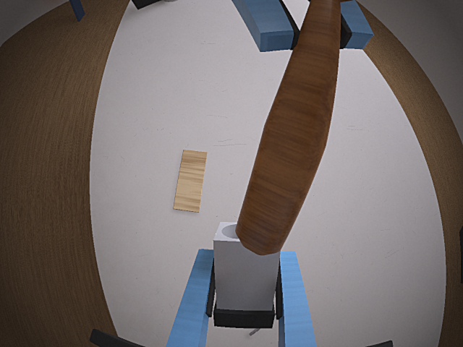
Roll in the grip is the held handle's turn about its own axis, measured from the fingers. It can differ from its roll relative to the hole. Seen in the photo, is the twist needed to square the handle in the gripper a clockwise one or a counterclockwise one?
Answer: It's a counterclockwise twist.

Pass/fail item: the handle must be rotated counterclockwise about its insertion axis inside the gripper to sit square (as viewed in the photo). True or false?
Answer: True

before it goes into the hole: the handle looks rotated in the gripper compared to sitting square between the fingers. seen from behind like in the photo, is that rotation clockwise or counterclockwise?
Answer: clockwise

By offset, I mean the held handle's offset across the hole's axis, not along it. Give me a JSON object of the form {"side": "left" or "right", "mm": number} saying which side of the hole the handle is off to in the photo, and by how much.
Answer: {"side": "right", "mm": 3}

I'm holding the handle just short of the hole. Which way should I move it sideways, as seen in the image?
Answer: Left.

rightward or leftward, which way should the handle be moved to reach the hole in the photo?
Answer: leftward

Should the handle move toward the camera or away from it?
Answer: away

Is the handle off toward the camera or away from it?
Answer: toward

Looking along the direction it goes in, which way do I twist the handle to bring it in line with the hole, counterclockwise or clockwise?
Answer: Twist it 26° counterclockwise.

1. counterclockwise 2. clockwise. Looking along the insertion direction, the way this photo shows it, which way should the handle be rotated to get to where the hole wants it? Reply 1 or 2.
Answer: 1

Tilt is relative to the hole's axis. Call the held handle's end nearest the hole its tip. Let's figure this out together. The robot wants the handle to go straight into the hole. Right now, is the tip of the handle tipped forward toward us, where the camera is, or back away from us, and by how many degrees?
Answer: Back away from us, 15 degrees.

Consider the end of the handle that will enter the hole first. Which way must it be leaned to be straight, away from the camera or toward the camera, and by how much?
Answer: Toward the camera, 15°

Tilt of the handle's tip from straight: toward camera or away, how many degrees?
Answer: Away, 15°

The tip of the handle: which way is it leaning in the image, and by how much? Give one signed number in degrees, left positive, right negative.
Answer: 14°

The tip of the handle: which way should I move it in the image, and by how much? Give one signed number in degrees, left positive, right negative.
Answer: -14°

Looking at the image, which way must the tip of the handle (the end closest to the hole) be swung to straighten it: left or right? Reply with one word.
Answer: right
